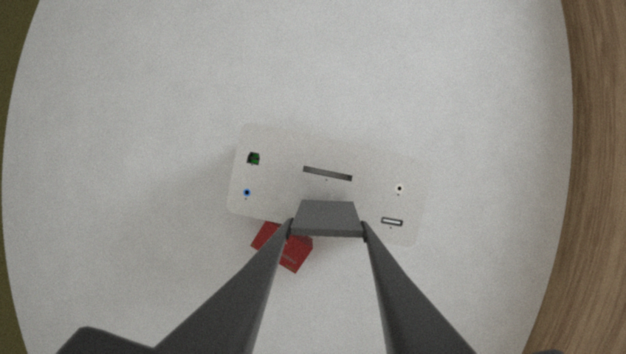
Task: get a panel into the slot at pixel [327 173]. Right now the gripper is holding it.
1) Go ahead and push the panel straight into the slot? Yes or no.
No. Tilt the panel's tail end 4° right and 6° up in the image, pivoting on its tip. Twist it 10° clockwise, as seen from its tail end. Move the panel 0.8 mm right and 23.7 mm up in the image. Then push it straight in.
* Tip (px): [327, 203]
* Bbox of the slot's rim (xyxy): [302, 165, 352, 181]
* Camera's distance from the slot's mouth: 24.3 cm

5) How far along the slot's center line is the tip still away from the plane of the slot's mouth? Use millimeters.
Can't tell exactly when looking along the axis: probably 0 to 17 mm. A side view would help.
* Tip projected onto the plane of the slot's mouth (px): [326, 201]
